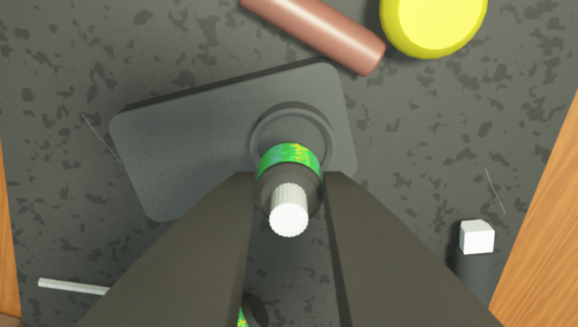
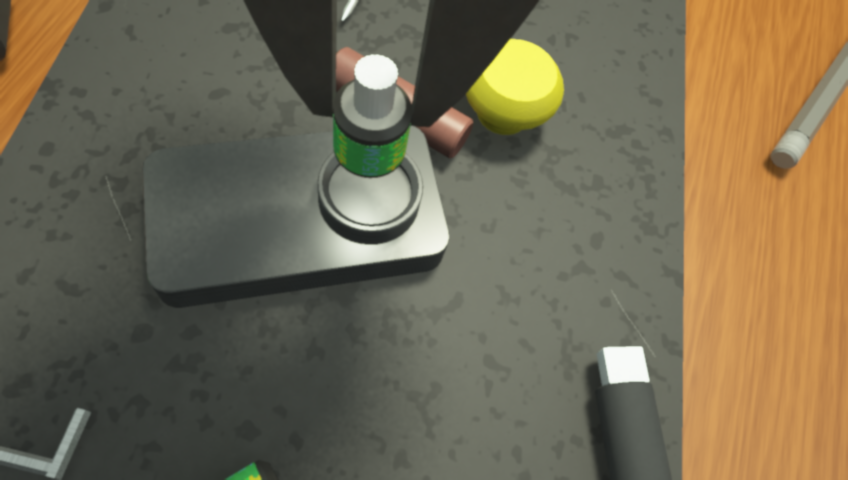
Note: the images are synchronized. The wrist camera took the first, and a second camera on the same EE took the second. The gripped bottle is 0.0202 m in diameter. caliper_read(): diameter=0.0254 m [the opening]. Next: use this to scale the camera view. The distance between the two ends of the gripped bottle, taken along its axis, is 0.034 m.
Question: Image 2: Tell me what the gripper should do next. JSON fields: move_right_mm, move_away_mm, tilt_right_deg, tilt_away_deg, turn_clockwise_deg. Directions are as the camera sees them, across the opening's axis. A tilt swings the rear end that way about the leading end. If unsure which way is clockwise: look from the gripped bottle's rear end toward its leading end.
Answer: {"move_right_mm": 1.4, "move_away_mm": -0.6, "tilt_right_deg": 0, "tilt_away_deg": 0, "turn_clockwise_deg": 0}
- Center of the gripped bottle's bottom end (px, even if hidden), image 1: (289, 167)
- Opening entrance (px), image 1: (292, 150)
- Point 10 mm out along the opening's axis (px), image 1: (293, 161)
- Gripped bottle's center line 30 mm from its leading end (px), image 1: (288, 212)
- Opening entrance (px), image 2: (370, 183)
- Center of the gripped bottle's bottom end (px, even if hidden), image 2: (369, 150)
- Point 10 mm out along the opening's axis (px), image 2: (372, 166)
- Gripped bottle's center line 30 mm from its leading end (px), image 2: (375, 82)
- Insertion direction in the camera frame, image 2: [-0.13, 0.43, 0.90]
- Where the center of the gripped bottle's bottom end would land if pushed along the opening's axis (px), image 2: (366, 181)
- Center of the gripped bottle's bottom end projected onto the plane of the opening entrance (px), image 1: (289, 149)
